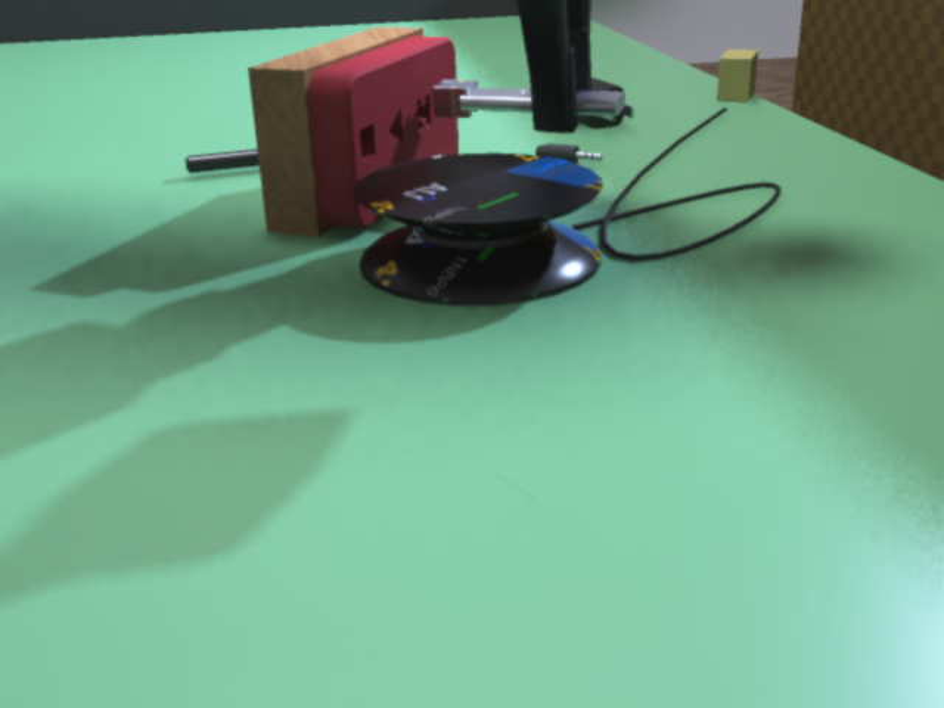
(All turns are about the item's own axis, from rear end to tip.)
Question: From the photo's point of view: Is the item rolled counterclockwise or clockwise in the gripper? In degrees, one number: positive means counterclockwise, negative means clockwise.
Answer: -7.2
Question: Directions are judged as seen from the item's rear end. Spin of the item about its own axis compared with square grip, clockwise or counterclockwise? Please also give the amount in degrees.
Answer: 7.2 degrees clockwise
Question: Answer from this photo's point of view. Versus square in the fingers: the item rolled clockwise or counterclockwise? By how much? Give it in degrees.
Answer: 7.2 degrees clockwise
